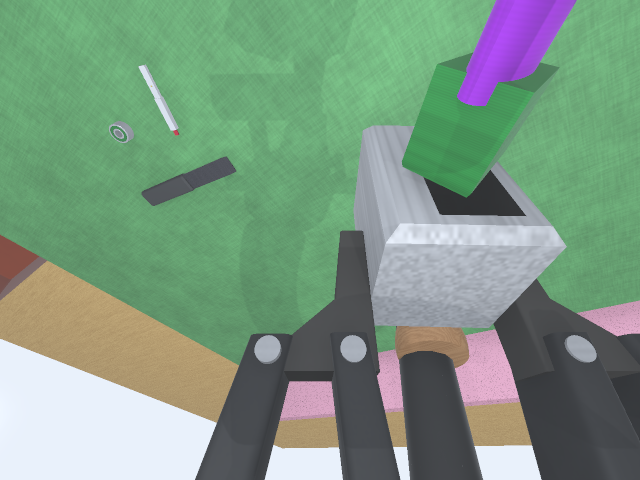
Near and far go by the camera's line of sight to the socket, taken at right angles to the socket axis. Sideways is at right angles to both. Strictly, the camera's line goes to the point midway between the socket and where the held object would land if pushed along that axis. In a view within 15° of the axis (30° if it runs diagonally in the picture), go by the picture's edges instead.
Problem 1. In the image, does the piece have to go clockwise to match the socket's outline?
No.

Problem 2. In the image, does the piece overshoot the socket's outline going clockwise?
Yes.

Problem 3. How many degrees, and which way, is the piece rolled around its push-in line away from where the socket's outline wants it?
39° clockwise.

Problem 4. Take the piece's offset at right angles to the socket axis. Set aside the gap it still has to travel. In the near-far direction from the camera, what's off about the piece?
It's too far from the camera.

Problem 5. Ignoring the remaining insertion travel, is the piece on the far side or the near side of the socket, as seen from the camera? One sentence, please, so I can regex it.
It is on the far side.

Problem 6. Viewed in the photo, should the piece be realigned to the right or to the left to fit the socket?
Right

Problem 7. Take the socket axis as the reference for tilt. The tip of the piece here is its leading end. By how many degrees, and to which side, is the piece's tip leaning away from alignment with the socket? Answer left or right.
6 degrees, left

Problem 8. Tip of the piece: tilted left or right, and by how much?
Left by 6°

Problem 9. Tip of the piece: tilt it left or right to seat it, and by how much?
Right by 6°
